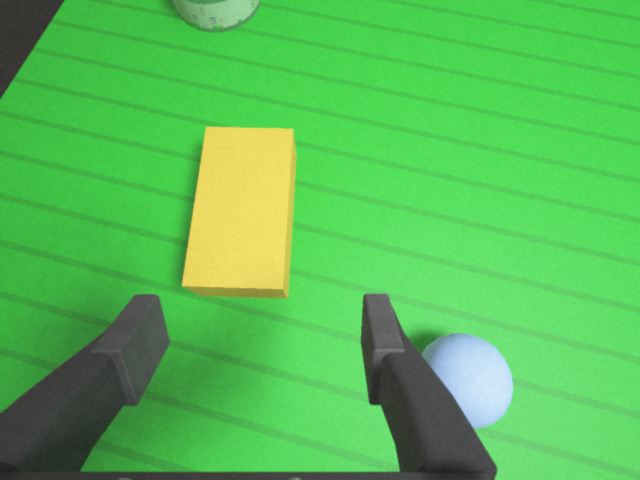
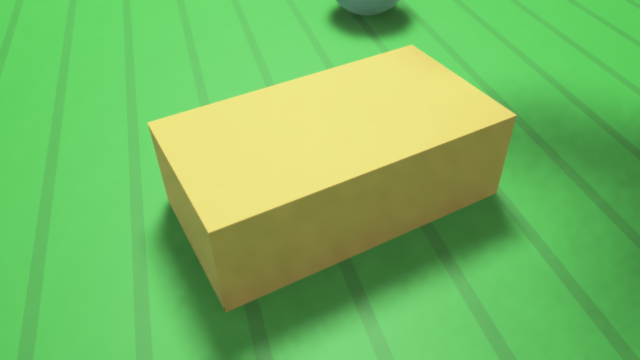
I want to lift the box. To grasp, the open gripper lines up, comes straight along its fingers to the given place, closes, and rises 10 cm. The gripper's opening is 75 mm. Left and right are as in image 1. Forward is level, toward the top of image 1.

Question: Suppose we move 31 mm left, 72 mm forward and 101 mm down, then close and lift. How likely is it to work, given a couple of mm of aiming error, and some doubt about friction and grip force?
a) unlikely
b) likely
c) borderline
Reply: c

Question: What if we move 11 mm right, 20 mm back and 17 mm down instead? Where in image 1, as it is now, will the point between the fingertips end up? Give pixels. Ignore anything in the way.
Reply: [294, 373]

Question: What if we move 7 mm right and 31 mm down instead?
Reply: [287, 326]

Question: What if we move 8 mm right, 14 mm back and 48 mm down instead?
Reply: [293, 358]

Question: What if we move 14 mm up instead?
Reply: [257, 314]
